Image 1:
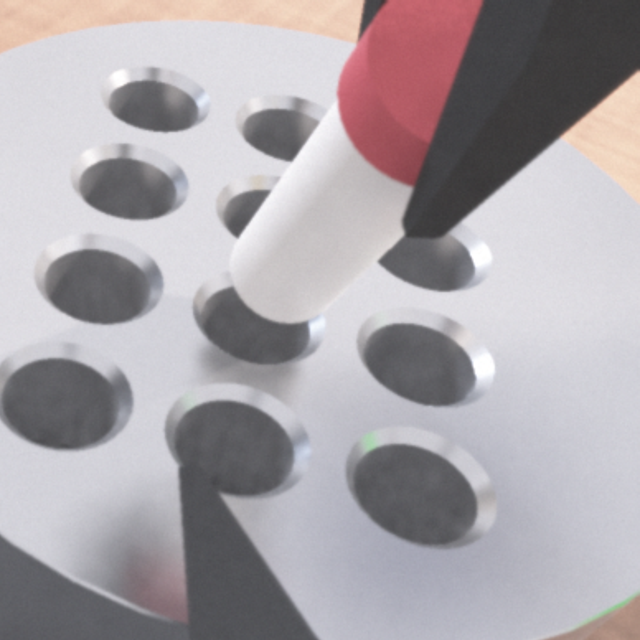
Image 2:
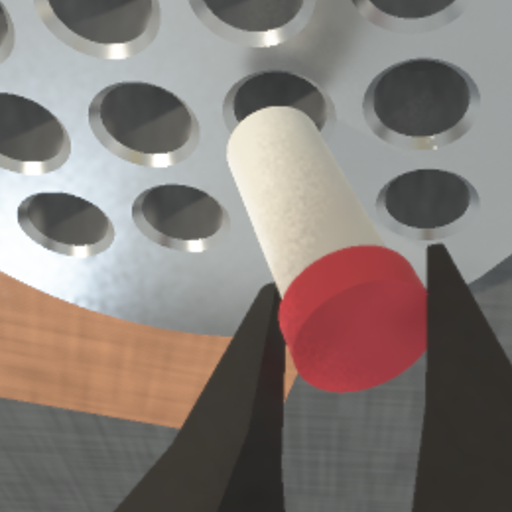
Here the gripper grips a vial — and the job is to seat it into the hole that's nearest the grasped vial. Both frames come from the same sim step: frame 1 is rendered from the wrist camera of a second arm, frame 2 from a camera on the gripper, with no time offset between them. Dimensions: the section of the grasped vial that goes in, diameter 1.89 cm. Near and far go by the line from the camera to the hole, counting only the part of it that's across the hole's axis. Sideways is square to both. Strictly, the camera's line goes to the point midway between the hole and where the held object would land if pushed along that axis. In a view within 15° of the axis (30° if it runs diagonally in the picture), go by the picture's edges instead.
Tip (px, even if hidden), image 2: (272, 146)
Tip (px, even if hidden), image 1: (282, 273)
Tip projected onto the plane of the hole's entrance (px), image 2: (277, 112)
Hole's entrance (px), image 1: (258, 315)
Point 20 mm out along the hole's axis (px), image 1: (294, 227)
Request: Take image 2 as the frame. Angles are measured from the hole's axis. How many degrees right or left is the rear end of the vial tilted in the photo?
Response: 19° right.
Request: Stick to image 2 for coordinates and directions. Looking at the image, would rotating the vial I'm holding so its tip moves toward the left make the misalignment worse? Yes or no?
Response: Yes
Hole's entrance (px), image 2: (279, 116)
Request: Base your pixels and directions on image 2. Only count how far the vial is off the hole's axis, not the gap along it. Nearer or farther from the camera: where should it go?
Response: farther
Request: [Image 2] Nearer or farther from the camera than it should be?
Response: nearer
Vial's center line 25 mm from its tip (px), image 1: (346, 199)
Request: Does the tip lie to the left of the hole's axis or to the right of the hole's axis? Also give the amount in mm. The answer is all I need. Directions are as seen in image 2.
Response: 0.5 mm left
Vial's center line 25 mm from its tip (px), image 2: (307, 218)
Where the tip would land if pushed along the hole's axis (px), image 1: (265, 316)
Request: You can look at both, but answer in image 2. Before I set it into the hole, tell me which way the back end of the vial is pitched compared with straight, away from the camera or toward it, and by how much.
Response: Toward the camera by 14°
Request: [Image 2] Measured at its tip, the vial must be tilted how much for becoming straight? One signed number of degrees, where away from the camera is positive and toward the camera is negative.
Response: -14°
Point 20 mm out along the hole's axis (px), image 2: (270, 184)
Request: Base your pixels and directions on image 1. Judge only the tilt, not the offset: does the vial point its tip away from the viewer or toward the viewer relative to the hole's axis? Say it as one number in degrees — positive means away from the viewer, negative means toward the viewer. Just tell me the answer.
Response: 21
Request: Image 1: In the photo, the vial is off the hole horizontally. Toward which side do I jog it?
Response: The left side
